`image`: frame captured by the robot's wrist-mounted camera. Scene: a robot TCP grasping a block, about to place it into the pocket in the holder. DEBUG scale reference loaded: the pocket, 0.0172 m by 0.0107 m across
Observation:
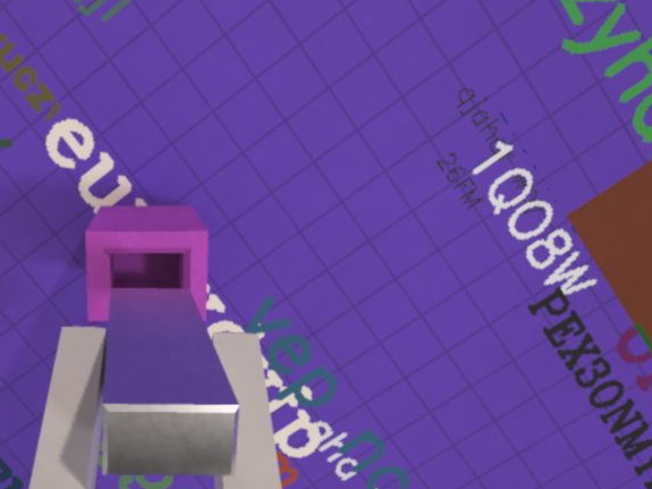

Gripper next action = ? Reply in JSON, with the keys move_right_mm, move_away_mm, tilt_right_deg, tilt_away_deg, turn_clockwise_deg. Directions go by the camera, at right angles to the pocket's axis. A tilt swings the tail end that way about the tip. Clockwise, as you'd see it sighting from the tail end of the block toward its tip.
{"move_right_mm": -0.4, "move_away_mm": -2.1, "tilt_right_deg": -2, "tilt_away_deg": -1, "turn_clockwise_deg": -1}
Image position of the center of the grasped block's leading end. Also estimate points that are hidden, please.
(149, 309)
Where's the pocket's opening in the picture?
(146, 277)
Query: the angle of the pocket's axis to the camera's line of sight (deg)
15°
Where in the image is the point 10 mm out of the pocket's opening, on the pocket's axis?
(146, 289)
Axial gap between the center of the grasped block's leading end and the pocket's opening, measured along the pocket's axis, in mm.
17.6 mm
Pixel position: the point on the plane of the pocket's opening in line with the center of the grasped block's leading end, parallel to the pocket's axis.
(148, 285)
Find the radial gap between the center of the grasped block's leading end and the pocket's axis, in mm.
2.2 mm
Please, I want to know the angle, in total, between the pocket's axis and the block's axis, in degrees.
2°
